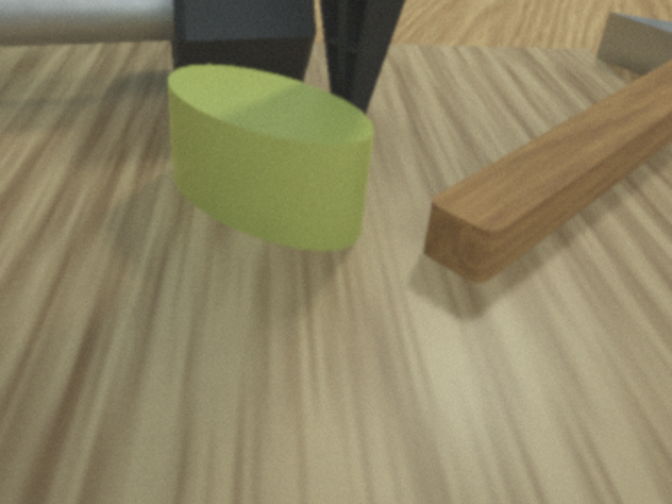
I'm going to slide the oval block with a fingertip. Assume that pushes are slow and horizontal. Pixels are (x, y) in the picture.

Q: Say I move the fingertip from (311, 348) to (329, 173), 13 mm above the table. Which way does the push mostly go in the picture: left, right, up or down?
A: up

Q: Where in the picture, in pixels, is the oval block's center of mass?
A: (262, 151)

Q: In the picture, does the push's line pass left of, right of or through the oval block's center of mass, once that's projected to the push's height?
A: Right of it

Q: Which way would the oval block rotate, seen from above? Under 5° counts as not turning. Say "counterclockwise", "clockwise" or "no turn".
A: counterclockwise
